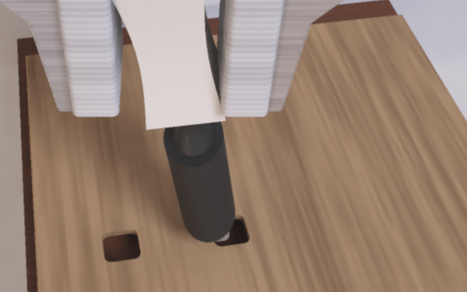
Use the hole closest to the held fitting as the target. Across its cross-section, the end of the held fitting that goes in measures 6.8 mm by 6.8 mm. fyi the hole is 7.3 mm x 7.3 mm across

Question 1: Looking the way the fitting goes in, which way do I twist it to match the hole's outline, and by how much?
Counterclockwise, 9°
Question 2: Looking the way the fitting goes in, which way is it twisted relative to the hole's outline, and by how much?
Clockwise, 9°
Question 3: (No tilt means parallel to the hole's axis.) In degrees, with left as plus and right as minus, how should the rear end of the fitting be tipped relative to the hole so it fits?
-9°
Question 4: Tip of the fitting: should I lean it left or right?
Left.
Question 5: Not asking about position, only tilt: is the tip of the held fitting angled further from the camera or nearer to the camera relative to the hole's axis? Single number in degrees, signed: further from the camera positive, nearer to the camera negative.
+2
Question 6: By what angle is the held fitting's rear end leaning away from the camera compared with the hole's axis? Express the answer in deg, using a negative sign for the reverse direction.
-2
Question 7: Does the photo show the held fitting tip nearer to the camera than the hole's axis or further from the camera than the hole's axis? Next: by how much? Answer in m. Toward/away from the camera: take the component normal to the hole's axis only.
nearer, 0.0006 m
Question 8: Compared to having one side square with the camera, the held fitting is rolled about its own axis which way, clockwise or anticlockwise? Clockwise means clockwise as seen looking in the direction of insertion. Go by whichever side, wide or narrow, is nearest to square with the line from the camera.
clockwise
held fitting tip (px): (212, 228)
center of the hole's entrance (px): (229, 230)
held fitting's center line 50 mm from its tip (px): (175, 46)
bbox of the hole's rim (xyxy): [208, 213, 251, 247]
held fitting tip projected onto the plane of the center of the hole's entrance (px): (211, 231)
